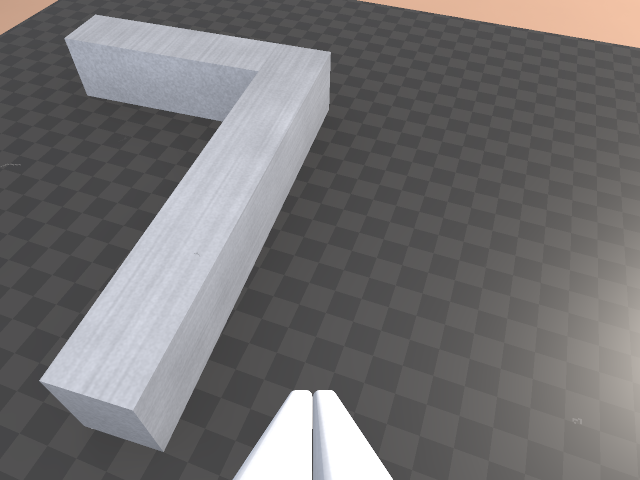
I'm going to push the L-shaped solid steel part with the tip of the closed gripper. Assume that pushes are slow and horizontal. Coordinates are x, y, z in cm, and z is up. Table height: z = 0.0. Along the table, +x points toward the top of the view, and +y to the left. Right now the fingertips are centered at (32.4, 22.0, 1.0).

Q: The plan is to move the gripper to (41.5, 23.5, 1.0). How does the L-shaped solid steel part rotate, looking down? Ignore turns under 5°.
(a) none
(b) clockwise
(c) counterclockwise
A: a

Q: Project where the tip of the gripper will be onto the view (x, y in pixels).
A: (275, 162)

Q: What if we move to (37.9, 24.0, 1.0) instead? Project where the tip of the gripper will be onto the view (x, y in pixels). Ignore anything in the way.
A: (252, 237)

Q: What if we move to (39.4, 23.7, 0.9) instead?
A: (267, 205)
